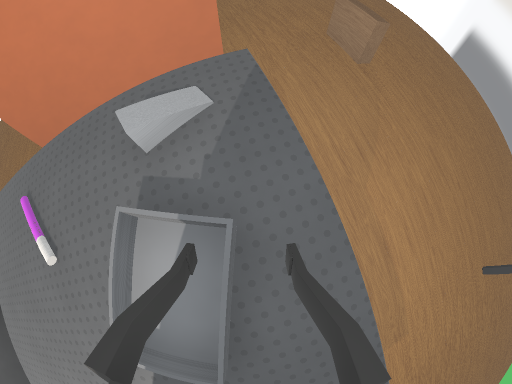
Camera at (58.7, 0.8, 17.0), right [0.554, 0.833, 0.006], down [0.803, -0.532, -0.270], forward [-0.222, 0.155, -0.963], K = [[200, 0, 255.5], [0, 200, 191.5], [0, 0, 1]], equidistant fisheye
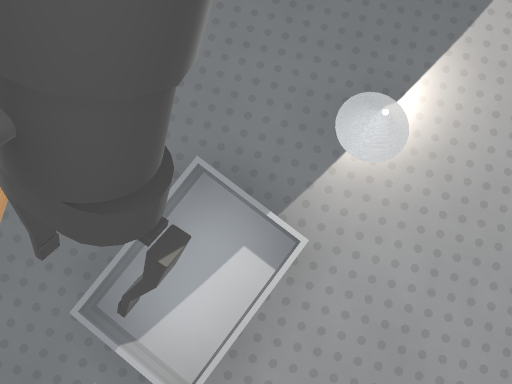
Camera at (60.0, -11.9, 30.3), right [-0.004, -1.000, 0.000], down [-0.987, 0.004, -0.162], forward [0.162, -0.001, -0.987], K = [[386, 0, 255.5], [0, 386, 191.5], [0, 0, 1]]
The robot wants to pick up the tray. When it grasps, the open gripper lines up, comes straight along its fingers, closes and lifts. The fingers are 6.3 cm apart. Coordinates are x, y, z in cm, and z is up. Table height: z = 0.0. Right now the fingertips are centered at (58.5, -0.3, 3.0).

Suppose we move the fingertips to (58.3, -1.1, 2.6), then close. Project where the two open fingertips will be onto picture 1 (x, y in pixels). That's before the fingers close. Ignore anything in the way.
(187, 254) and (274, 255)

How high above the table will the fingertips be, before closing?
2.6 cm

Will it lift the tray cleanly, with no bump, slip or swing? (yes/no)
yes

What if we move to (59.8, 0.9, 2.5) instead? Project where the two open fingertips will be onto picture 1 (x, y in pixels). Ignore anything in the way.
(221, 259) and (308, 257)

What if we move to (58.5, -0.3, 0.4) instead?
(205, 252) and (281, 252)

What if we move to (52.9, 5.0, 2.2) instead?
(220, 157) and (297, 156)

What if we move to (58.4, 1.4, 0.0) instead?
(221, 239) and (295, 238)

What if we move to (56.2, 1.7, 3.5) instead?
(201, 209) and (292, 208)
